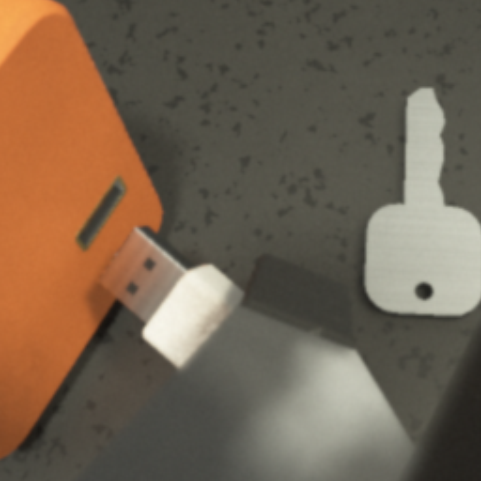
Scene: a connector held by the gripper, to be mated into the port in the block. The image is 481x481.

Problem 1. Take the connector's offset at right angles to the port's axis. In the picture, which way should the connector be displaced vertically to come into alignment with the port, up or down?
Up
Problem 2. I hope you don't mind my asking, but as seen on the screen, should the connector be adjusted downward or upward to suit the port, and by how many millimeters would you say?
Upward, 4 mm
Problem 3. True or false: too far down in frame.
True
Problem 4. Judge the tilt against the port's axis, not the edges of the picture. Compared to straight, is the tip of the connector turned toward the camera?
Yes
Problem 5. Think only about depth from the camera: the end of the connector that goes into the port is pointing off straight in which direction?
Toward the camera
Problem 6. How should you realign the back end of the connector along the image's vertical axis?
Tilt it up
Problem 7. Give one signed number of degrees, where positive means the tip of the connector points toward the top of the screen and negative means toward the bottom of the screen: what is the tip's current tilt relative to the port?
14
